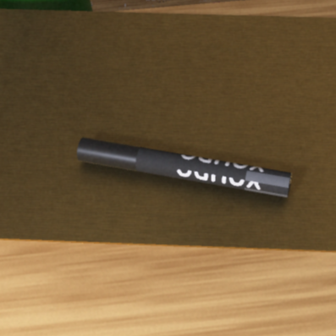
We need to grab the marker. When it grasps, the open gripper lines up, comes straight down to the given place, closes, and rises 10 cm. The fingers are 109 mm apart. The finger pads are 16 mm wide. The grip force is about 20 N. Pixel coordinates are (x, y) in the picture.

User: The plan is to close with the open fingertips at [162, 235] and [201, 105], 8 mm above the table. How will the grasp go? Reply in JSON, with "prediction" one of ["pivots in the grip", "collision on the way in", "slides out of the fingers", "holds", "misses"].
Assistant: {"prediction": "holds"}
